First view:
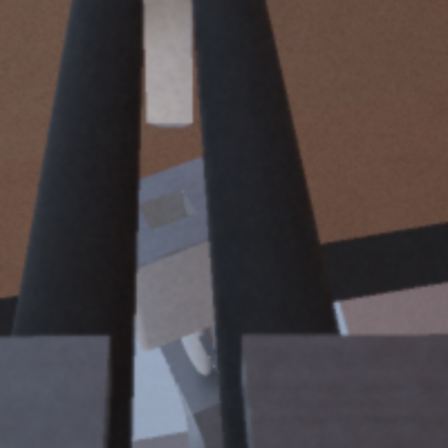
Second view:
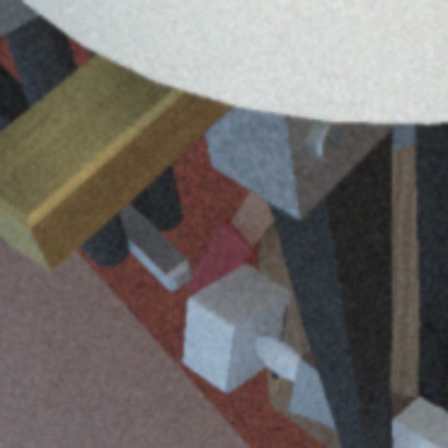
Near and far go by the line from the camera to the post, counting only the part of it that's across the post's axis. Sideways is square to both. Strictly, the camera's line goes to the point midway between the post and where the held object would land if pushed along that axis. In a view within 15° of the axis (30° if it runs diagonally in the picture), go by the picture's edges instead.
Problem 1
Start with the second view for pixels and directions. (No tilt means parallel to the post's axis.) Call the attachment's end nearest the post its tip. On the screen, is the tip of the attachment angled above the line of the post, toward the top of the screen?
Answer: No
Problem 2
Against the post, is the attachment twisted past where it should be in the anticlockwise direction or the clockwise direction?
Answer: clockwise
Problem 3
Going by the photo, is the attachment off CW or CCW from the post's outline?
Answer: It's off 21° CW.
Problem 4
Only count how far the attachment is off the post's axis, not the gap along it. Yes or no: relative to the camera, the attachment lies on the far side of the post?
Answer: No
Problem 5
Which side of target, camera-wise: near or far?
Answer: Near.
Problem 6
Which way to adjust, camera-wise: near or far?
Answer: Far.
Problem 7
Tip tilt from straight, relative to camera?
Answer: 3° toward the camera.
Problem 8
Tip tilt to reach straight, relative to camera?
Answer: 3° away from the camera.
